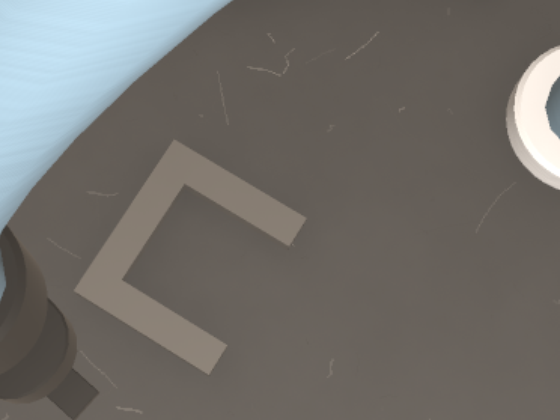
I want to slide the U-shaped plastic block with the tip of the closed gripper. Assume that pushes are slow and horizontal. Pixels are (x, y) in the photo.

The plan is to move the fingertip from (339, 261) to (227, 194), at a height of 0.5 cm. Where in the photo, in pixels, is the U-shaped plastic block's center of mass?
(177, 247)

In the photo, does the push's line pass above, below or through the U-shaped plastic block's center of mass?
Above it

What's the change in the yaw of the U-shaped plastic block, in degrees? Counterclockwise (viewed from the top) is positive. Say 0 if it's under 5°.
25
